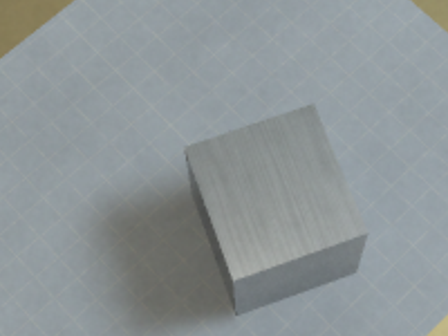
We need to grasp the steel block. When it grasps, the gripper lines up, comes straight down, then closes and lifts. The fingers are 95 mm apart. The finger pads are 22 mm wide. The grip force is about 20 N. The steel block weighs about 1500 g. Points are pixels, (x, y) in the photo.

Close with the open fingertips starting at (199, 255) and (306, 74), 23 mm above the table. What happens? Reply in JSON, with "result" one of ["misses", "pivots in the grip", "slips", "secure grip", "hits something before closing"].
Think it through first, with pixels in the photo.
Way in: a finger hits the steel block at (219, 243).
Answer: {"result": "hits something before closing"}
